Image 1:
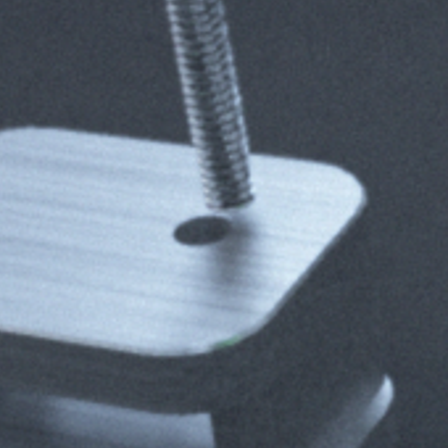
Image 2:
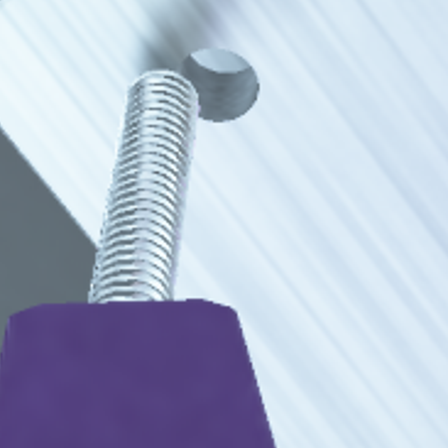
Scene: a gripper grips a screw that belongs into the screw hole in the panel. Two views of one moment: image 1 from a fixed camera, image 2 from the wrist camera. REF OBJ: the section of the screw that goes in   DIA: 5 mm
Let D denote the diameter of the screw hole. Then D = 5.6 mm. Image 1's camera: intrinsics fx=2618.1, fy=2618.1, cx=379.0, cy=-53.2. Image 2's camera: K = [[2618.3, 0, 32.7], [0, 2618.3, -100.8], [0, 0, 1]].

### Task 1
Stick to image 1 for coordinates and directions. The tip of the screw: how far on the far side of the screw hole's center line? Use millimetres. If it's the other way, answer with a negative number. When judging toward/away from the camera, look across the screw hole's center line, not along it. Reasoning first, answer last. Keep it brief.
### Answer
Image 1: leading end at (230, 201), screw hole at (202, 230)
Image 2: leading end at (162, 99), screw hole at (216, 85)
Let g be the gap along the axis, d the offset away from image 1's camera, and s the offset to the right in image 1
s ≈ 3.0 mm
In image 1 it looks 2.2 mm out along the axis: 0.87 g + 0.49 d = 2.2
In image 2 it looks 1.6 mm out along the axis: 0.51 g + 0.83 d - 0.21 s = 1.6
Solving: g = 1.6 mm, d = 1.7 mm
So: 1.7
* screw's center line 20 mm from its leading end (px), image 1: (195, 10)
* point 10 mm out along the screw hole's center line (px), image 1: (187, 135)
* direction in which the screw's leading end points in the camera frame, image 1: [0.13, 0.90, 0.42]
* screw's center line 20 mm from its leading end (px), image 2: (135, 274)
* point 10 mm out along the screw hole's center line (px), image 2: (202, 166)
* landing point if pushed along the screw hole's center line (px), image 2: (165, 87)
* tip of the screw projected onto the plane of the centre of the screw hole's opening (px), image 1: (233, 216)
